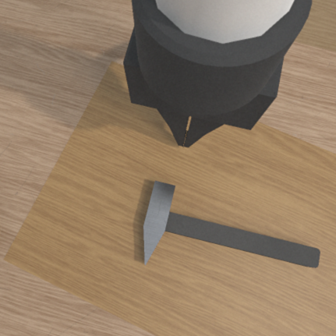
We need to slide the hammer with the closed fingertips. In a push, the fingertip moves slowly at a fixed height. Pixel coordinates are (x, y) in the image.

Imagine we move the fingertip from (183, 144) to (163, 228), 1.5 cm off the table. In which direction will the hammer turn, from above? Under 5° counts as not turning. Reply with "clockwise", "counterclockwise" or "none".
none
